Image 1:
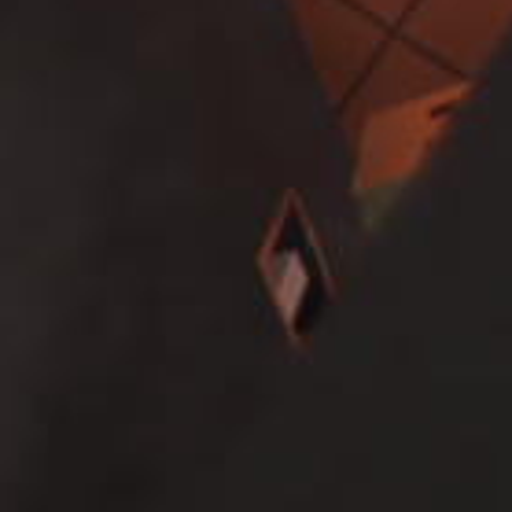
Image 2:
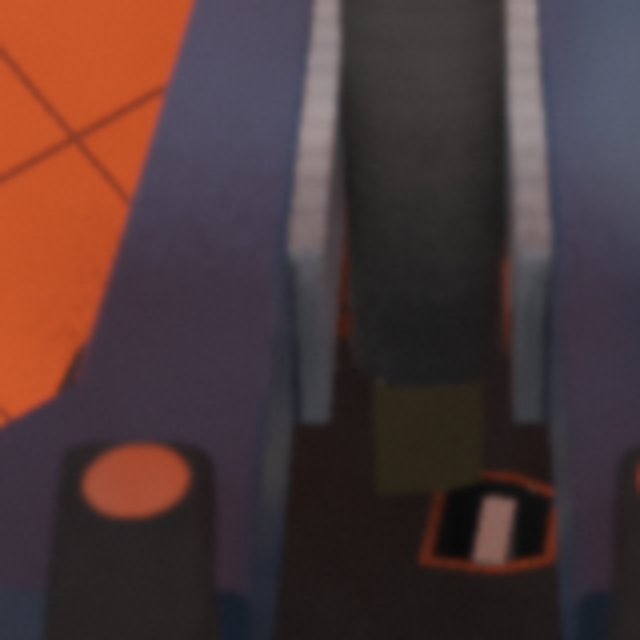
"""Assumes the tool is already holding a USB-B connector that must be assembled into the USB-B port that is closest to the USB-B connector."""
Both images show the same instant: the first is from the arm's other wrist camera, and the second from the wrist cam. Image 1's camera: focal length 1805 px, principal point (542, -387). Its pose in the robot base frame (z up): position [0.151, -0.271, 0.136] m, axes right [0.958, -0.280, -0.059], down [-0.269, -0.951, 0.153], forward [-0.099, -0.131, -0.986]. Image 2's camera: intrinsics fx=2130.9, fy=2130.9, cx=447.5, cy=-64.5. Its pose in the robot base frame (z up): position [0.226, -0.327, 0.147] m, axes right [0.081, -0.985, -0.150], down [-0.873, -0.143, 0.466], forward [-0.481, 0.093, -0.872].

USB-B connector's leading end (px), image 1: (379, 202)
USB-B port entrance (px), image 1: (302, 286)
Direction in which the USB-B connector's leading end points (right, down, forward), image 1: [-0.93, 0.35, 0.12]
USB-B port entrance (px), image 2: (494, 521)
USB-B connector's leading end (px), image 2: (429, 455)
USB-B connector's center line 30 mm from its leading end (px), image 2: (424, 100)
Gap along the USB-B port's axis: 7.4 mm
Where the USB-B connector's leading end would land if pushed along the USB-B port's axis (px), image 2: (430, 533)
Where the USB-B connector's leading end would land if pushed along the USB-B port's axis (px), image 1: (269, 239)
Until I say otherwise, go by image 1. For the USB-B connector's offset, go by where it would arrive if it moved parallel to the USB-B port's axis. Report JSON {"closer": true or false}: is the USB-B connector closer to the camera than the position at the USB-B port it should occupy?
{"closer": true}
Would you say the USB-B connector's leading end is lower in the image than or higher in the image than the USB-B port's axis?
Higher
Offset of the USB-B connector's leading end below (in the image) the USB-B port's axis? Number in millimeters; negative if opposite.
-3.3
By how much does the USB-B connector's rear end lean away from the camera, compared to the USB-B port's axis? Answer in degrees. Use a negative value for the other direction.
-1
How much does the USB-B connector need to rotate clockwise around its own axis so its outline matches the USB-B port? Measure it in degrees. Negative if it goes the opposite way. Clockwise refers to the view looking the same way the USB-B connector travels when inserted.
9
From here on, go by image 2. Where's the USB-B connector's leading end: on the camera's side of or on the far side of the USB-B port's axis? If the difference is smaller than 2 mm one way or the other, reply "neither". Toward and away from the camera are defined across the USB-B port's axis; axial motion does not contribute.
neither
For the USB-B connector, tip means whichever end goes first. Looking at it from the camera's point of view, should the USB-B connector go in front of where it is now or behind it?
behind
